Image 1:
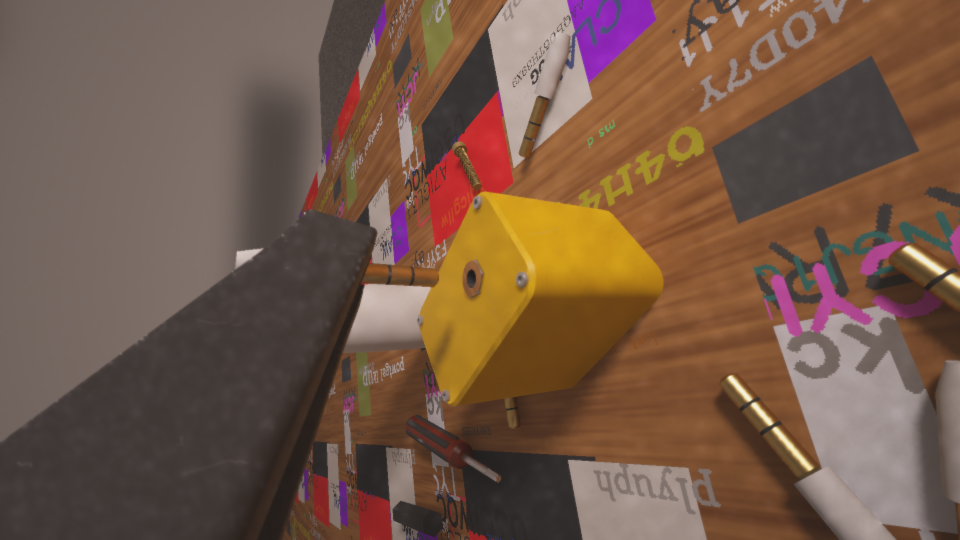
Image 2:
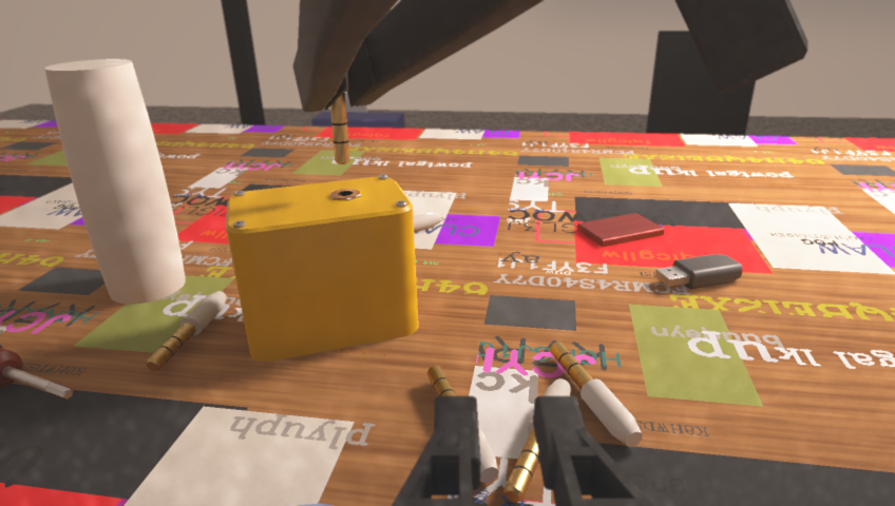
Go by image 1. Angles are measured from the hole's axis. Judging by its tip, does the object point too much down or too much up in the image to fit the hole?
down
